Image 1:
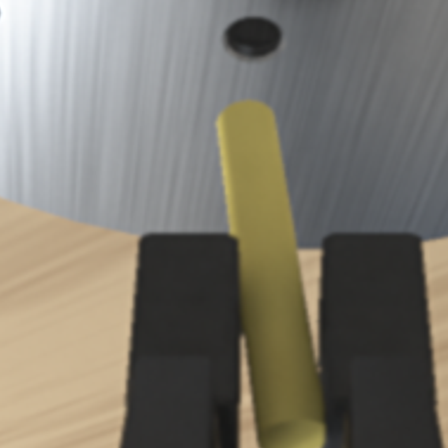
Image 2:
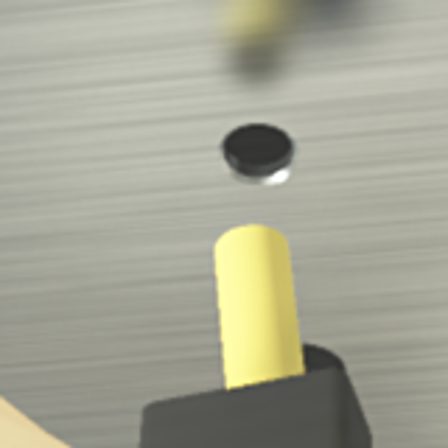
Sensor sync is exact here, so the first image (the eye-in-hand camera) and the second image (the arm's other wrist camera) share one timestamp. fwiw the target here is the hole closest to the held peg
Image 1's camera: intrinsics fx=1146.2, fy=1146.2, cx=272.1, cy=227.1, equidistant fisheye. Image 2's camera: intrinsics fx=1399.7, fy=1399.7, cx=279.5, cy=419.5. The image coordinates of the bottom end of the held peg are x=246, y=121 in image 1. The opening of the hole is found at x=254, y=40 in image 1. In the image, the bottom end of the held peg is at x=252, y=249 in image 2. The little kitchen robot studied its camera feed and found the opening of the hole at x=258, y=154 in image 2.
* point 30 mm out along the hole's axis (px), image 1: x=251, y=220
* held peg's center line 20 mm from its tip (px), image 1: x=264, y=245
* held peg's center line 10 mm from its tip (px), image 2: x=260, y=333
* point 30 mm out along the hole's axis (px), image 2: x=255, y=378
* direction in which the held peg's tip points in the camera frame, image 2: [-0.09, -0.84, 0.54]
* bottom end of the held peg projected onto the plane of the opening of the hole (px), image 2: x=253, y=149
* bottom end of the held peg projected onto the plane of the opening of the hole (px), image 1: x=247, y=41
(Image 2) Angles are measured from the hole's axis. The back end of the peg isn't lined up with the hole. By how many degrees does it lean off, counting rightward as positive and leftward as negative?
+5°
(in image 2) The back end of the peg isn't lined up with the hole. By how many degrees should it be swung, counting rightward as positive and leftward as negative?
-5°
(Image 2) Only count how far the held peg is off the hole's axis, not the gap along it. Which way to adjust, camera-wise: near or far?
Far.
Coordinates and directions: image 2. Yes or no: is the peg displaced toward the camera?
Yes
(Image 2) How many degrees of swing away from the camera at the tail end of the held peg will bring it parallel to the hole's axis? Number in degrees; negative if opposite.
-5
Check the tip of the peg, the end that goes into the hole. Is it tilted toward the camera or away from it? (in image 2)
Toward the camera
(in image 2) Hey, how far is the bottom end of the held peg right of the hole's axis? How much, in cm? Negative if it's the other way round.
0.0
